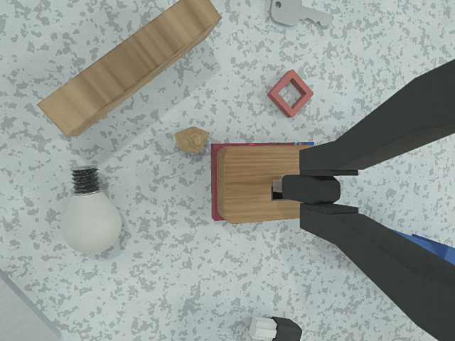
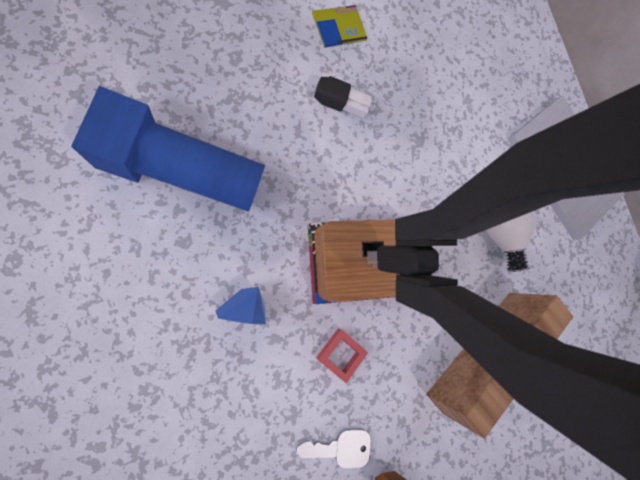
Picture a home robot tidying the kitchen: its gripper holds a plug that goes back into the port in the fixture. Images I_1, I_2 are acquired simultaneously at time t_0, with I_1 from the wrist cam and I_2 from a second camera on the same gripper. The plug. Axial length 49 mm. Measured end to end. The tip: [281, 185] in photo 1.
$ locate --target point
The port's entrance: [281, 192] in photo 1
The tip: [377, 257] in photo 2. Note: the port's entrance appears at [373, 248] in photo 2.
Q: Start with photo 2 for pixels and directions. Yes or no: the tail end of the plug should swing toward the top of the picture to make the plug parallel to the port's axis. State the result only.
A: yes
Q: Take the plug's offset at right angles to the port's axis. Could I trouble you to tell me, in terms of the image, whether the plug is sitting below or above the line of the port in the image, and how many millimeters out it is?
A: Below, 4.9 mm
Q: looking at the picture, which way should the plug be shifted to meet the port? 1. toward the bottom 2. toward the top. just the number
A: 2
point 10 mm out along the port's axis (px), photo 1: [289, 195]
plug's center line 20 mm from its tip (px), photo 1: [298, 187]
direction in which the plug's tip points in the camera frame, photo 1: [-0.28, -0.01, 0.96]
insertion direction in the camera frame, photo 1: [-0.28, -0.10, 0.95]
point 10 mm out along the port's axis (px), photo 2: [381, 247]
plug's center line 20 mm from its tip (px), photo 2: [394, 258]
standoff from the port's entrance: 1.8 mm
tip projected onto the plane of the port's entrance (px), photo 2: [375, 257]
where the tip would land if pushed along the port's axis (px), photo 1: [280, 184]
